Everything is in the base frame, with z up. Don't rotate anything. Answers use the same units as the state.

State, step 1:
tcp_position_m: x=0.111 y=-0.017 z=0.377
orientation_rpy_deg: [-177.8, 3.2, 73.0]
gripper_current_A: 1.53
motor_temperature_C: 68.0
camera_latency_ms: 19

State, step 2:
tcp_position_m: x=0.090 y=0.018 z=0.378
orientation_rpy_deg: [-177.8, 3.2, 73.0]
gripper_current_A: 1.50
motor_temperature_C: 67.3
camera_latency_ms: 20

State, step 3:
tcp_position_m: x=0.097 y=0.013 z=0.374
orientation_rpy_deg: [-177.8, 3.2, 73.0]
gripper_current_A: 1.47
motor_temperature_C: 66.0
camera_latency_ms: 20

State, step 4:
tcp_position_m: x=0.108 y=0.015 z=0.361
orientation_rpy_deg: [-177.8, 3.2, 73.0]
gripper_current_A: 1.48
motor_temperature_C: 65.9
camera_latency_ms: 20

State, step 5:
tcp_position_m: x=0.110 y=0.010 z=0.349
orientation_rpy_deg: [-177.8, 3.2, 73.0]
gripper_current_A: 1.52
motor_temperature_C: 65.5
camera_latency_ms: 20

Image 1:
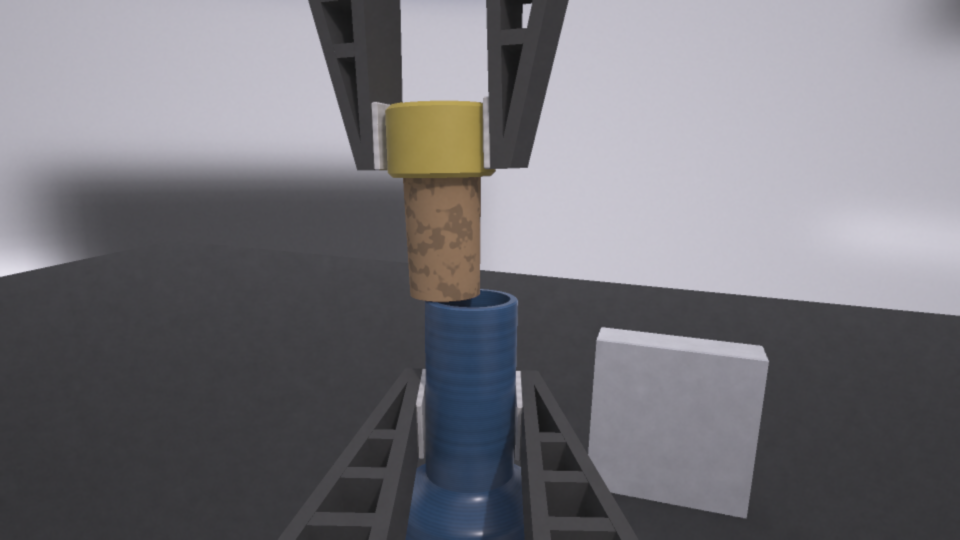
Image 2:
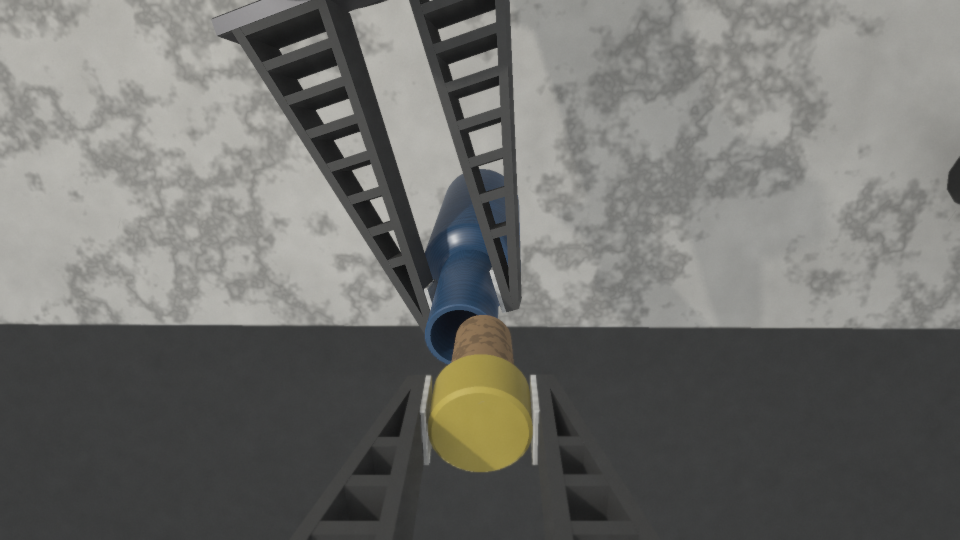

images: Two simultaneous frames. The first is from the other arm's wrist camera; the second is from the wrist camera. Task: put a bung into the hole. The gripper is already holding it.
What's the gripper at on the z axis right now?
0.349 m
